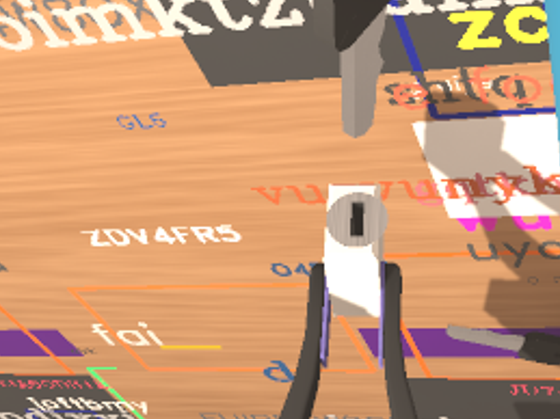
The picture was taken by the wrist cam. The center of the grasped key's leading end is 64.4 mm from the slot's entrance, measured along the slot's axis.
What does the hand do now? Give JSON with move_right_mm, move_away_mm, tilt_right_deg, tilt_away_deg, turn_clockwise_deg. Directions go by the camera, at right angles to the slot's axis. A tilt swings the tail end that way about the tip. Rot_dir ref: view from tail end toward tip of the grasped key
{"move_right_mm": -2.9, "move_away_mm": 17.9, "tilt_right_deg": -3, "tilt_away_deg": 3, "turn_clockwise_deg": -32}

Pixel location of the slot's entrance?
(357, 219)

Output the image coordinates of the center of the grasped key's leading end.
(362, 126)

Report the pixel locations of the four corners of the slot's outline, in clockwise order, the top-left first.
(351, 202), (364, 202), (362, 237), (349, 237)

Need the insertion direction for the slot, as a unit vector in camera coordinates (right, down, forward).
[-0.01, 0.64, 0.77]

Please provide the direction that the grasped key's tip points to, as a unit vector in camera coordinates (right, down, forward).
[-0.07, 0.60, 0.80]

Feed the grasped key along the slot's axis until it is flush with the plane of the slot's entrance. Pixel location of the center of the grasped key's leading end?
(376, 289)

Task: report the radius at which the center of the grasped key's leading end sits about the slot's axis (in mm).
18 mm
